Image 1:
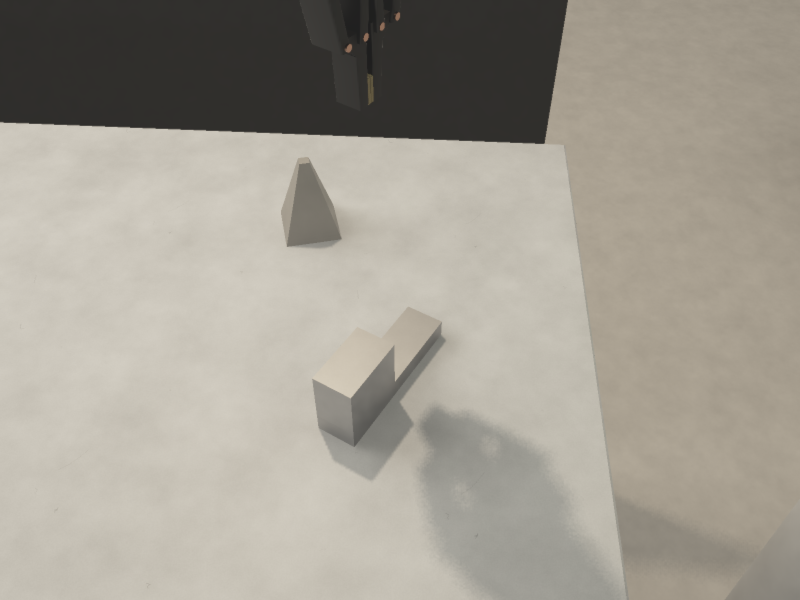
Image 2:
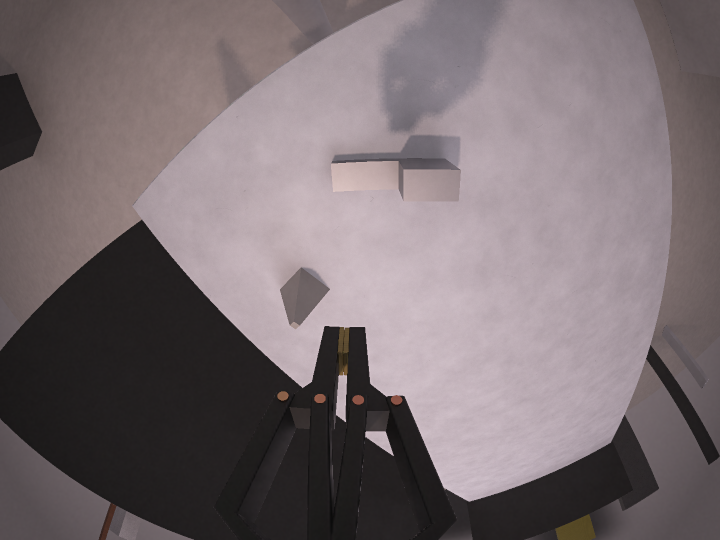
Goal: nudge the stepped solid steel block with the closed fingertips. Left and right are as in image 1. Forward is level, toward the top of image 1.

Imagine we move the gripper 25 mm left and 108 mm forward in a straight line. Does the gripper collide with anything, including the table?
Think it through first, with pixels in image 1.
Path of the gripper's tip: (359, 98) to (329, 15)
Height above the table: 204 mm to 204 mm
Nothing is in the way.
Answer: No.
